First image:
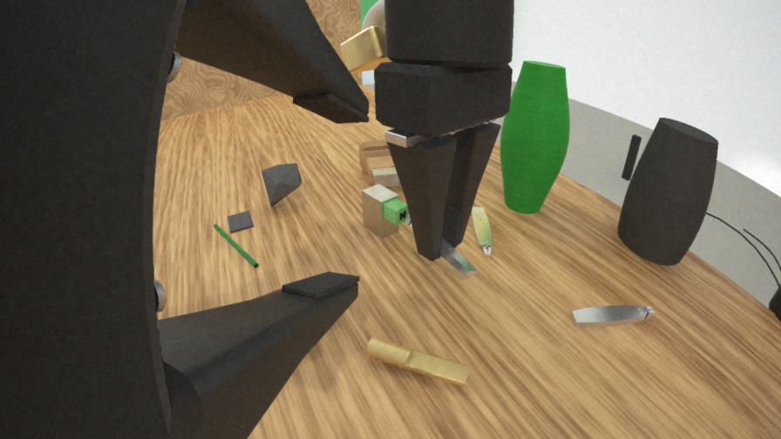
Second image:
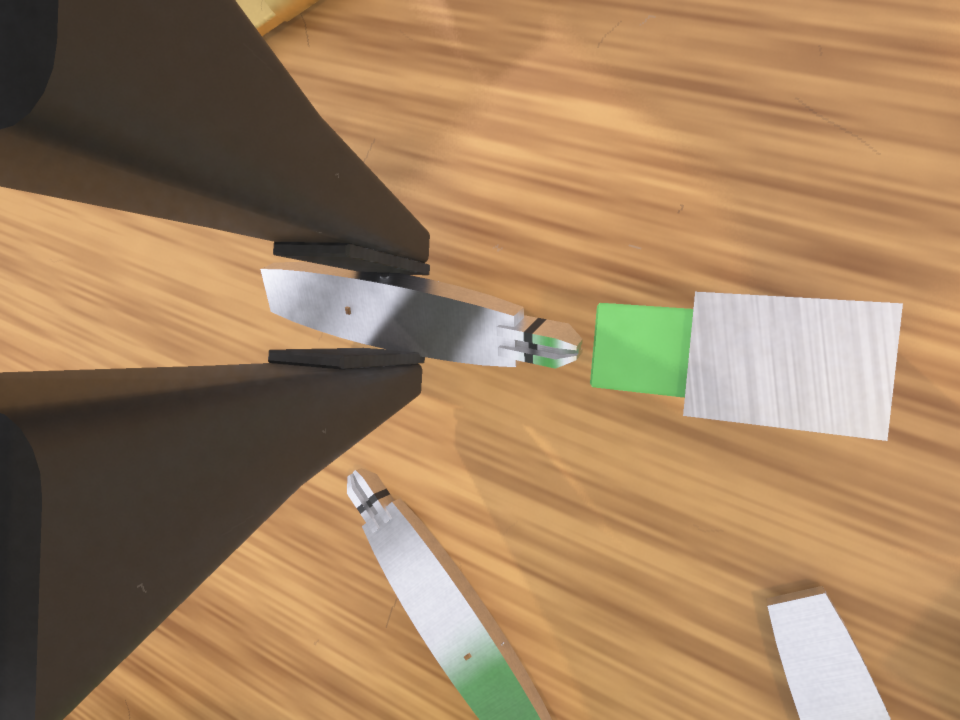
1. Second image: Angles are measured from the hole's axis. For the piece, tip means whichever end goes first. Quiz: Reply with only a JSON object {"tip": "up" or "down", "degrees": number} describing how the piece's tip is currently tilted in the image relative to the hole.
{"tip": "down", "degrees": 6}
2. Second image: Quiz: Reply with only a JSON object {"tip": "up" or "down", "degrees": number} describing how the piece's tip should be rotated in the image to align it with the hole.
{"tip": "up", "degrees": 6}
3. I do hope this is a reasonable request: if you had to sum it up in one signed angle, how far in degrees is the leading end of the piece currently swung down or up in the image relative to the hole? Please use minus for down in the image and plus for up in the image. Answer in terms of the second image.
-6°
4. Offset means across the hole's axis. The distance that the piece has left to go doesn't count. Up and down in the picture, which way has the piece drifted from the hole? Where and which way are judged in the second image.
Down
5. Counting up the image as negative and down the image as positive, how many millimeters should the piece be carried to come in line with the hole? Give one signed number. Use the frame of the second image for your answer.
-1 mm
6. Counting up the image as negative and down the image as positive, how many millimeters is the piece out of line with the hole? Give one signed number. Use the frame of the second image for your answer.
+1 mm
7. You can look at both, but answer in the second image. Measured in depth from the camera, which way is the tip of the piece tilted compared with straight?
Toward the camera
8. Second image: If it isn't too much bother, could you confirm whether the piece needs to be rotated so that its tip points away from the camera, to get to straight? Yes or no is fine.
Yes
